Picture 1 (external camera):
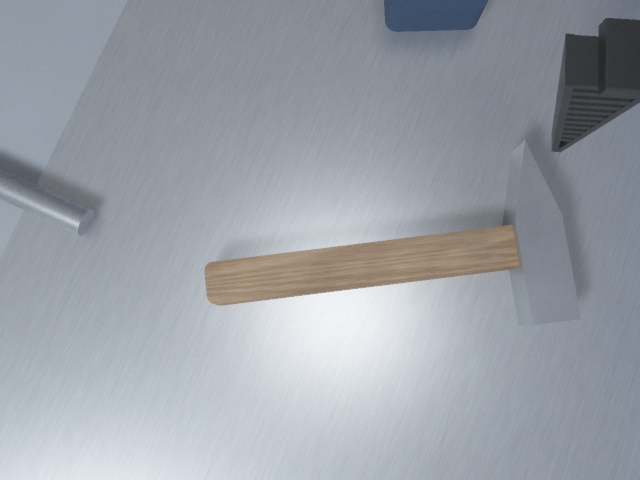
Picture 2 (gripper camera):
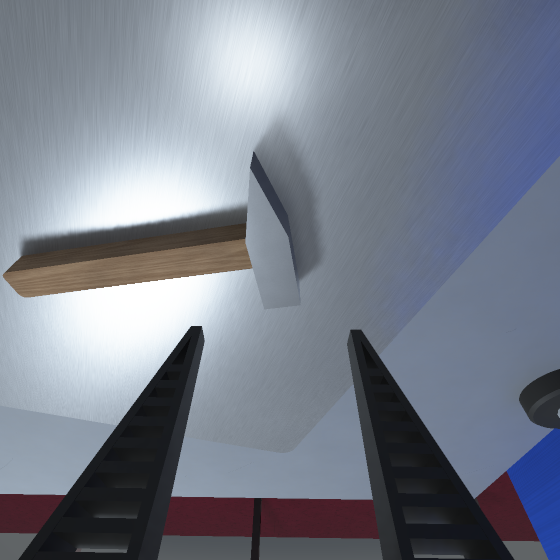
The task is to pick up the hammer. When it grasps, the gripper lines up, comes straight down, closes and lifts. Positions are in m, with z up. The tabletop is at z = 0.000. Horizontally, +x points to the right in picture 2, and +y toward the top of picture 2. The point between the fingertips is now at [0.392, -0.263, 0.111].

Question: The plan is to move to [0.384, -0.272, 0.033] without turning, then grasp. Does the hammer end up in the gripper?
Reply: No.
